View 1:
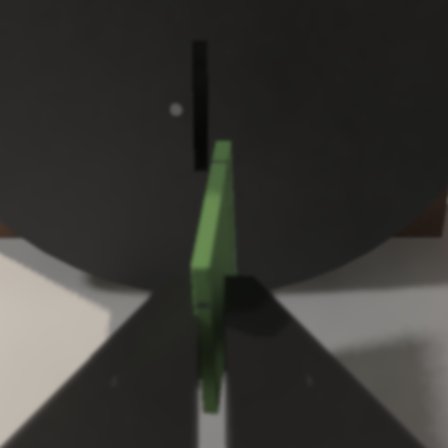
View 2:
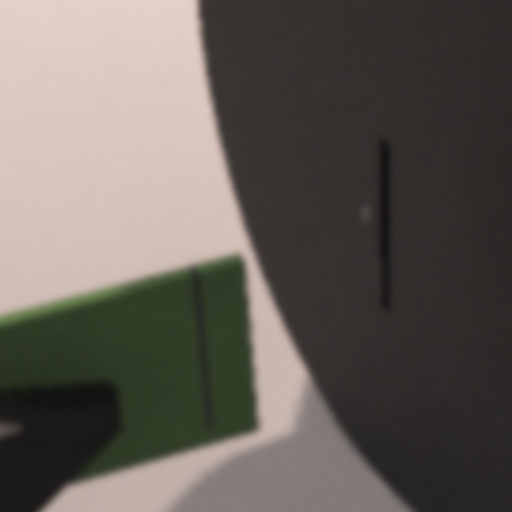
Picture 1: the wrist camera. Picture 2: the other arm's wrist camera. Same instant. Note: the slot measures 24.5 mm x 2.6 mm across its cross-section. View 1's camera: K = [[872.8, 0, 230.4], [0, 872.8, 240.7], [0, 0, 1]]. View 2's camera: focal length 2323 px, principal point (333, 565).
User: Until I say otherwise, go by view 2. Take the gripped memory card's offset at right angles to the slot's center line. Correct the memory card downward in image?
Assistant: No

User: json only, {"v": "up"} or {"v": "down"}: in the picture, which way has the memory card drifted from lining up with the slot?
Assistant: {"v": "down"}

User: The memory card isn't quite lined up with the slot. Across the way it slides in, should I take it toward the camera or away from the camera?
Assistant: toward

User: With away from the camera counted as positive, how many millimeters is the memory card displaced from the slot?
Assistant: 0.6 mm

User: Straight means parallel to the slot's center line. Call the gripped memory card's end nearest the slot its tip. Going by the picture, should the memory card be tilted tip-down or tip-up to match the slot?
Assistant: tip-up

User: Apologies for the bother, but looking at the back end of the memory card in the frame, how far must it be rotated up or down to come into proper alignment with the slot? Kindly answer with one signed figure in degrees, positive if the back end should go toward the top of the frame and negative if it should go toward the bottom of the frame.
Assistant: -3.3°

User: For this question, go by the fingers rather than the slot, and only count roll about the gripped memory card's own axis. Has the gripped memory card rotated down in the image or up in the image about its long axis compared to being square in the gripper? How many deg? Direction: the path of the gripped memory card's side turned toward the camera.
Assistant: up, 3.0°

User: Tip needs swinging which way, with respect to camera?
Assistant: Away from the camera.

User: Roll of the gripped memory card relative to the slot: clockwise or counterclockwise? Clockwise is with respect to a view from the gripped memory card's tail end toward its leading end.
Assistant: counterclockwise

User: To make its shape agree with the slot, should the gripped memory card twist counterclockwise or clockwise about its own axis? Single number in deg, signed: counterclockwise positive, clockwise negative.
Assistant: -3.0
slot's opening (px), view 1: (200, 109)
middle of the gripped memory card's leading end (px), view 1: (227, 209)
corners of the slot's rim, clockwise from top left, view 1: (191, 40), (207, 40), (208, 171), (193, 171)
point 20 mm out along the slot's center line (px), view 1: (199, 166)
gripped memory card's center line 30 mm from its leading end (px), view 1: (207, 335)
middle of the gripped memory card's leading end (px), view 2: (250, 343)
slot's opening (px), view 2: (385, 228)
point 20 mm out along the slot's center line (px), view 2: (241, 275)
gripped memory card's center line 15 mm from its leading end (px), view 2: (133, 376)
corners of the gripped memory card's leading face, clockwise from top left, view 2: (240, 251), (247, 259), (260, 431), (254, 422)
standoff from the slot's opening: 21.4 mm
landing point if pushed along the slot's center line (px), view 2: (403, 291)
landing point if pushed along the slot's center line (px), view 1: (225, 144)
